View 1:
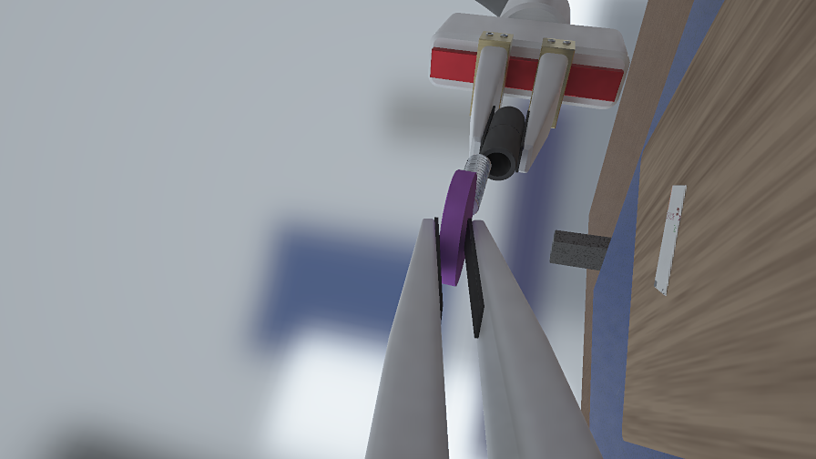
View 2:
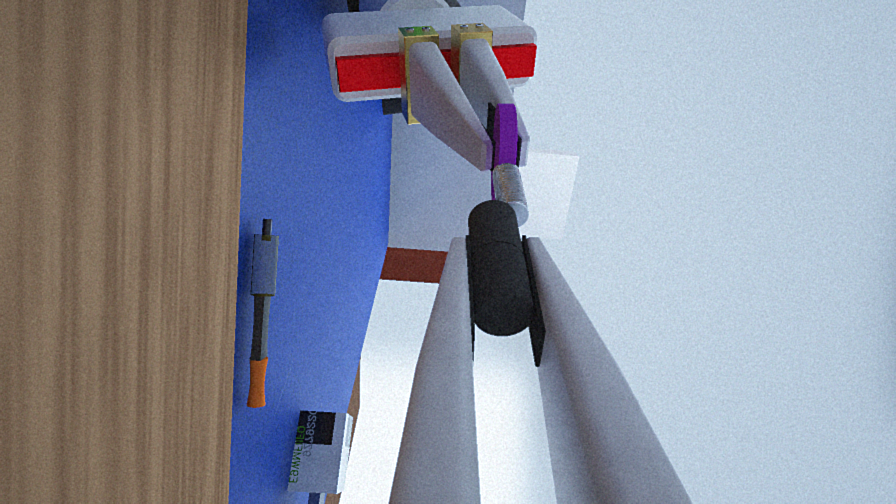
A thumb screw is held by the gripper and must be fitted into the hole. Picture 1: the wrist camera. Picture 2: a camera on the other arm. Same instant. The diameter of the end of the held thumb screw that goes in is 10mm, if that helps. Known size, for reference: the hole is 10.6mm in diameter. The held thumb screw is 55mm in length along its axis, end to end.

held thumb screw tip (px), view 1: [478, 164]
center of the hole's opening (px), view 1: [497, 164]
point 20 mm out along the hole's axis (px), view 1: [489, 191]
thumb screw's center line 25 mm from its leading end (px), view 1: [466, 200]
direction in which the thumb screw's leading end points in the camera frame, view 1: [0.29, -0.61, 0.74]
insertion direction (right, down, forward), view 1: [0.28, -0.59, 0.76]
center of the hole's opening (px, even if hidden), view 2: [492, 219]
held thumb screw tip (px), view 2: [513, 215]
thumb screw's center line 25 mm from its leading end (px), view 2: [506, 177]
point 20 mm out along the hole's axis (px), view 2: [488, 186]
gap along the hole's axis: 2 mm
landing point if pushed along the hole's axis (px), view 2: [514, 219]
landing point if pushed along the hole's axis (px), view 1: [479, 161]

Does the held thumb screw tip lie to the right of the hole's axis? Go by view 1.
no

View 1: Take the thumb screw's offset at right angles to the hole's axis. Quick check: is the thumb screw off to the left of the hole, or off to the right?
It's off to the left.

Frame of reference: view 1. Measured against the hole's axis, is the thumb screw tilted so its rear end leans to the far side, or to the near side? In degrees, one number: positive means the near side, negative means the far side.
-2

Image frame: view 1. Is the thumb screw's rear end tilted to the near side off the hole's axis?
no

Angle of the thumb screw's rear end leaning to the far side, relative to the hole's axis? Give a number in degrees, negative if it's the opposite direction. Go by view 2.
2

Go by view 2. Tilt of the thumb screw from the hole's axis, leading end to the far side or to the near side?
near side
